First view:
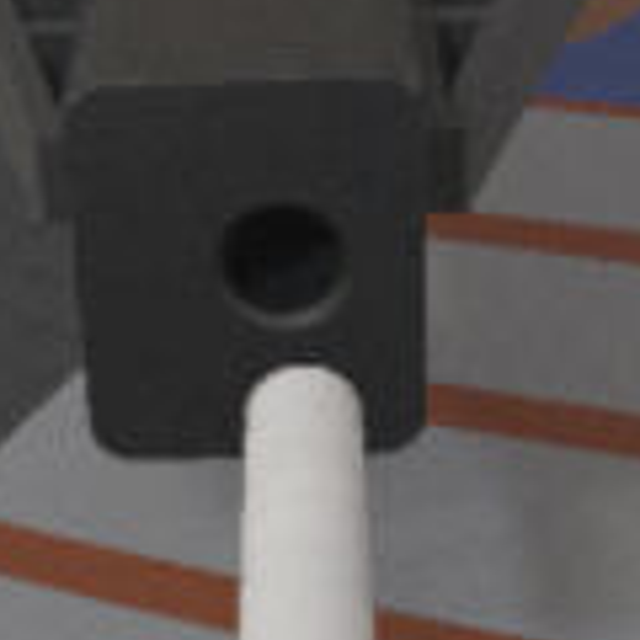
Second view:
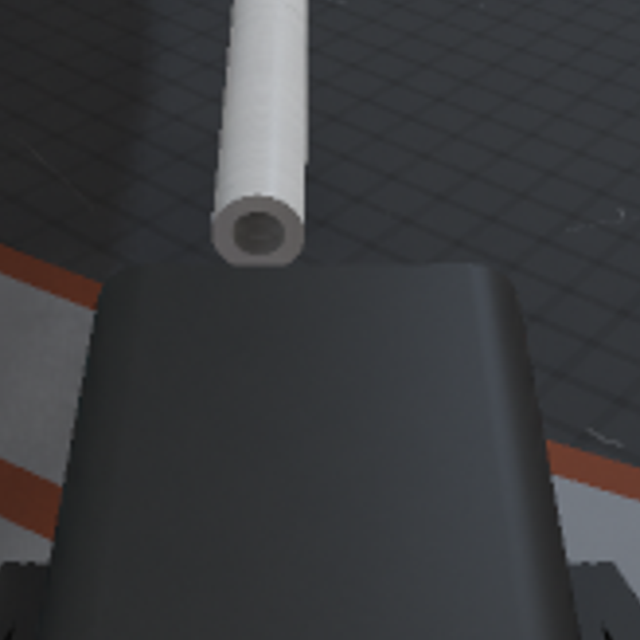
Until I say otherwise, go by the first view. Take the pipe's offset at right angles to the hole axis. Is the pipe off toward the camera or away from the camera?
toward the camera
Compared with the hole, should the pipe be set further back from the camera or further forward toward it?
Further back
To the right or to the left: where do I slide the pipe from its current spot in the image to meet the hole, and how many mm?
To the left, 1.4 mm
